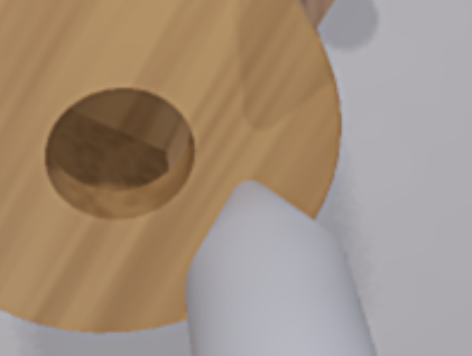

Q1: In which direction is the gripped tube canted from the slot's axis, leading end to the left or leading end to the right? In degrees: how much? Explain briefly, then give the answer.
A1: Leading end at (249, 196)
20 mm back along its center line: (272, 306)
If it were straight, that would be at (272, 306)
The difference has a component of 0.0 px to the right
At about 9.29 px/mm, that's 0.0 / 9.29 = 0.0 mm
Its back end leans asin(0.0 / 20) = 0° that way
Answer: 0 degrees
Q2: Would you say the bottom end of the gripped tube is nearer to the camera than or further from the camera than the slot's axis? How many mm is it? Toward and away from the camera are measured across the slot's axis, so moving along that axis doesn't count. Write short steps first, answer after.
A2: Leading end at (249, 196), slot at (120, 154)
Gap along the axis ≈ 8.0 mm
Pushed straight in, it lands at (241, 160)
Its miss has a component of 24.2 px further from the camera
Scale that way ≈ 6.86 px/mm
Offset = 24.2 / 6.86 = 3.5 mm
Answer: Further, 3.5 mm
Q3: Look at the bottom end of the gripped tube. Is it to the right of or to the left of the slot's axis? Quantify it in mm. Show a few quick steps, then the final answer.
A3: Leading end at (249, 196), slot at (120, 154)
Gap along the axis ≈ 8.0 mm
Pushed straight in, it lands at (241, 160)
Its miss has a component of 119.0 px to the right
Scale that way ≈ 7.87 px/mm
Offset = 119.0 / 7.87 = 15.1 mm
Answer: Right, 15.1 mm
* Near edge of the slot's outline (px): (110, 88)
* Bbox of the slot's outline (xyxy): [45, 88, 194, 219]
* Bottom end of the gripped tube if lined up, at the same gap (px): (122, 191)
